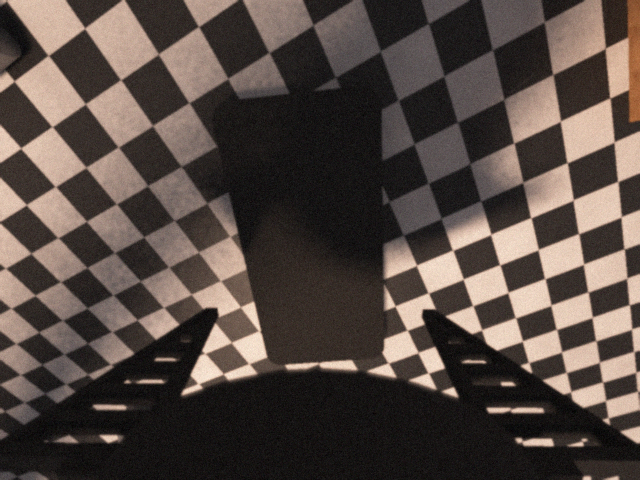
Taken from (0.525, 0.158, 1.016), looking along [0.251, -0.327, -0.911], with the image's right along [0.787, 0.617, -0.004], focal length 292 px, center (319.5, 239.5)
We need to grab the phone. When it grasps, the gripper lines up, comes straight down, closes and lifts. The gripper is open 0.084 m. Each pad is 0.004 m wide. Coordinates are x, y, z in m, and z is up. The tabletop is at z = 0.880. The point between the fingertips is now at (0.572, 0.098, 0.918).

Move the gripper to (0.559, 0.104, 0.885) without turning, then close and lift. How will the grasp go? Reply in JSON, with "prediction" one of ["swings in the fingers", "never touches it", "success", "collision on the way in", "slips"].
{"prediction": "success"}

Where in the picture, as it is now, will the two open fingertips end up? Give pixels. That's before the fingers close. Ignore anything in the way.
(222, 247) and (391, 248)

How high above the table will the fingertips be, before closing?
0.005 m

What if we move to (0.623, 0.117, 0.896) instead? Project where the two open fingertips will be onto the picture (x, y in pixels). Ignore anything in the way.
(339, 309) and (506, 310)
